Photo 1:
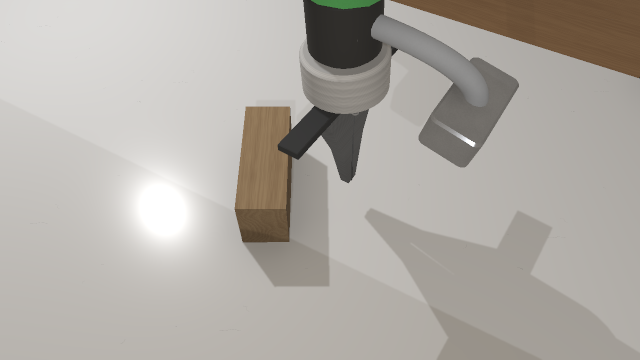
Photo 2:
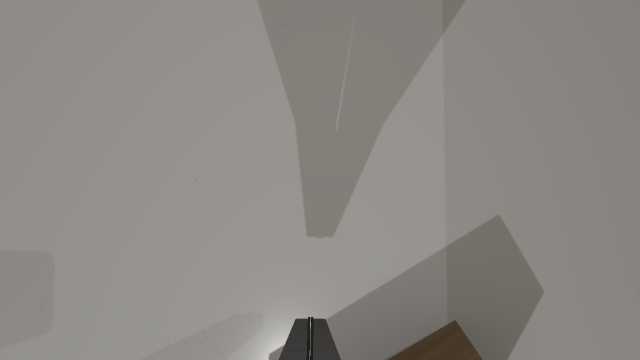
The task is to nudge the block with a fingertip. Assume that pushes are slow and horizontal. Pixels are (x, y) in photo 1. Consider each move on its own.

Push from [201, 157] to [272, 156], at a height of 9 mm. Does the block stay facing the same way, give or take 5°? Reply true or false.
false

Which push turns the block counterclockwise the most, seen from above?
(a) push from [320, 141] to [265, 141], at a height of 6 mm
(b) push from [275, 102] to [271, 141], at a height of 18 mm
(a)

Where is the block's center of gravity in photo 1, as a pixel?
[266, 172]

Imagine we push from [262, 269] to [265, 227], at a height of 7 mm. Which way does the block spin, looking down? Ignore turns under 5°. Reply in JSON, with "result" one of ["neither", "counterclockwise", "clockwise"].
{"result": "neither"}

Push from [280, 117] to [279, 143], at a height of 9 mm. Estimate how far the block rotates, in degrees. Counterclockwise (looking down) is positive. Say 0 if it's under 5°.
0

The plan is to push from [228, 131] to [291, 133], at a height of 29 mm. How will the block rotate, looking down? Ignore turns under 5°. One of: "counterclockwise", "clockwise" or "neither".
clockwise

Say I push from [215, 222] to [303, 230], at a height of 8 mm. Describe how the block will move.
It slides, and turns counterclockwise by about 45° (seen from above).

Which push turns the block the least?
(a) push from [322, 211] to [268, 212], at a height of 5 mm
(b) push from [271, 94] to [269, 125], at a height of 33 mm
(b)

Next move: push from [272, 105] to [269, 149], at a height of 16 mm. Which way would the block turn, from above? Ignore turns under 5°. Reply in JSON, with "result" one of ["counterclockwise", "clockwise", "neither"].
{"result": "neither"}
